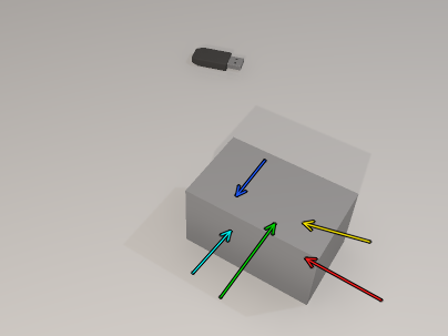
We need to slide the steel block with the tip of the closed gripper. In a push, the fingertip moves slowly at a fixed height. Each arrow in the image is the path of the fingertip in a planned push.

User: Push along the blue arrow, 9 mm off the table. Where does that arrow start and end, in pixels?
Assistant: From [264, 160] to [236, 195]

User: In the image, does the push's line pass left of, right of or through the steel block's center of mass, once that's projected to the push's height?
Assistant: Left of it

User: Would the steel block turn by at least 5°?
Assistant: Yes.
